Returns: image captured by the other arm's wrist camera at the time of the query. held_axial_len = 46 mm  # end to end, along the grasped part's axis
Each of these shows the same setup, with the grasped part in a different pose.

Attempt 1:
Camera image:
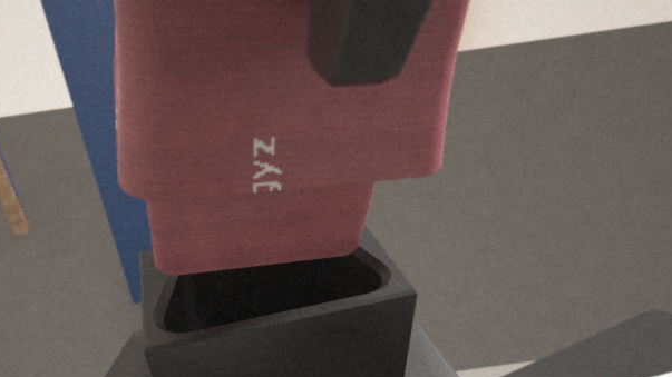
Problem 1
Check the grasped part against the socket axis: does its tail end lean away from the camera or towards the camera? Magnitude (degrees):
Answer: towards, 6°
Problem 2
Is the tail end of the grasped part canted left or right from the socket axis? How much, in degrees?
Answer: right, 8°
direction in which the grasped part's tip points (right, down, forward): [-0.03, 0.71, 0.71]

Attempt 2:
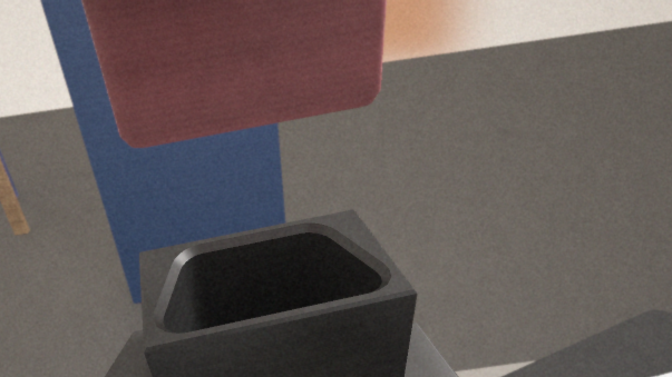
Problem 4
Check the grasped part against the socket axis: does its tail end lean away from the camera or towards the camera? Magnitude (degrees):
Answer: 0°
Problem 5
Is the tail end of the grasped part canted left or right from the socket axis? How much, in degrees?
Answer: 0°
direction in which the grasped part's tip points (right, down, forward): [0.11, 0.77, 0.63]

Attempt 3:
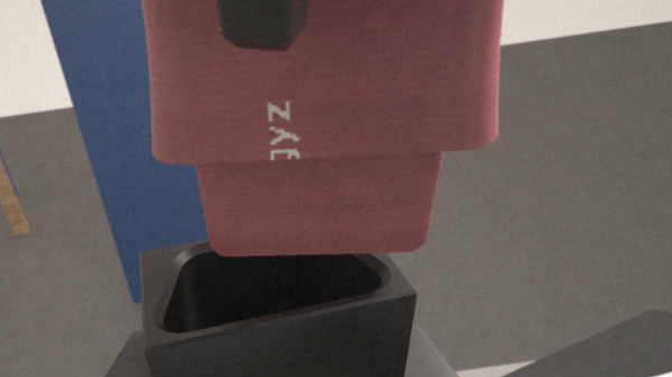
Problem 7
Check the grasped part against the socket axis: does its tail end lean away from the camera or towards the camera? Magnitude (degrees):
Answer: towards, 2°
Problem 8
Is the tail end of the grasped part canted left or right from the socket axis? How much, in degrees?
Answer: 0°
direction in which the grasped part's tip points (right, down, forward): [0.10, 0.75, 0.65]

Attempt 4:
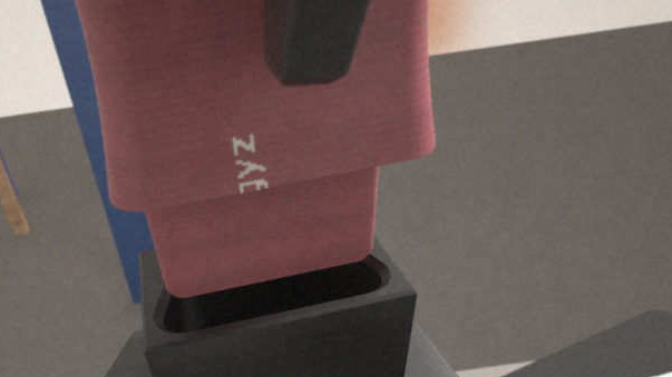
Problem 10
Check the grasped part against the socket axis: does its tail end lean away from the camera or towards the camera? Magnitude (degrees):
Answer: 0°
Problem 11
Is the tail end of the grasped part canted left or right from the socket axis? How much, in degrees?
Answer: 0°
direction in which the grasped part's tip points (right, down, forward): [0.11, 0.77, 0.63]

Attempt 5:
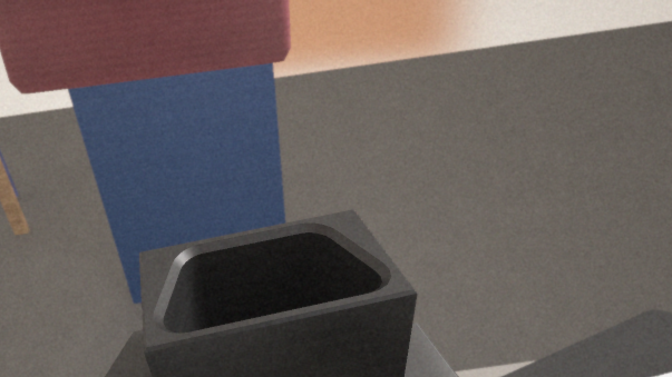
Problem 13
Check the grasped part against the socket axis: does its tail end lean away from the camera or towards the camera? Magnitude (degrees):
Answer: away, 10°
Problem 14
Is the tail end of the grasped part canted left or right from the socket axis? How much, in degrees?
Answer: right, 2°
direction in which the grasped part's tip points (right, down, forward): [0.10, 0.87, 0.48]

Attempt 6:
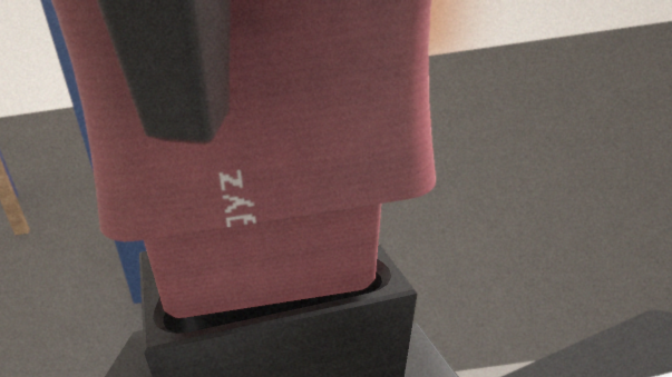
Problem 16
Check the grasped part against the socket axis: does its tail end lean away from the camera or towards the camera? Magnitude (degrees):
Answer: 0°
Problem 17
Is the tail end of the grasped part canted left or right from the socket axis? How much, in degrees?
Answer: 0°
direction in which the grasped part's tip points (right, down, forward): [0.11, 0.77, 0.63]

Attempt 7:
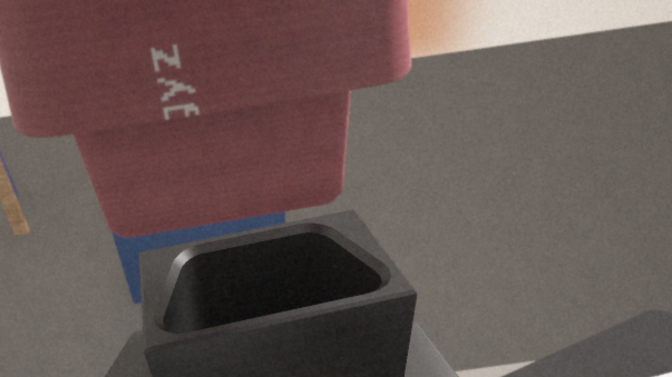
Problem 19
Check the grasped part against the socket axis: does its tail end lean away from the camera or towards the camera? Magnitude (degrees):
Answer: towards, 8°
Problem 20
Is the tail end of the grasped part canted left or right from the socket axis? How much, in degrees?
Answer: right, 1°
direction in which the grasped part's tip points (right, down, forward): [0.09, 0.68, 0.73]

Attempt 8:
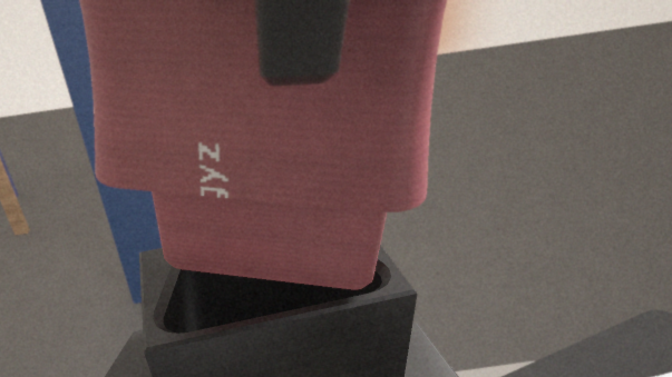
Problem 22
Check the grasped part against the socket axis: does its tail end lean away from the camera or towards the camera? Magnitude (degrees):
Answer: towards, 4°
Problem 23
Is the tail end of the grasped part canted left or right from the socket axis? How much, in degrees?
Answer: right, 4°
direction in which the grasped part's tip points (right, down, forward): [0.03, 0.73, 0.68]
